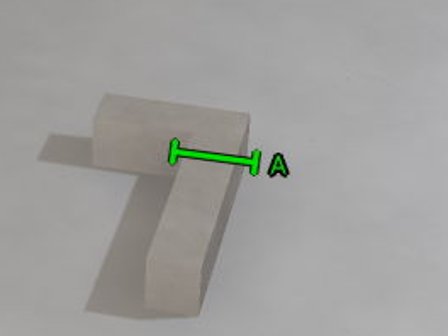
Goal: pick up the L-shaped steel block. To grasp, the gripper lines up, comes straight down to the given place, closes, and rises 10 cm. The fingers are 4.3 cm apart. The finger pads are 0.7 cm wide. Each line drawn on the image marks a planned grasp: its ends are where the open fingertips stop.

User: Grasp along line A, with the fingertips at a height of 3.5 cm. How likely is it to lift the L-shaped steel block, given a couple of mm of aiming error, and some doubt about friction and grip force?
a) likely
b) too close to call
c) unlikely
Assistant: c
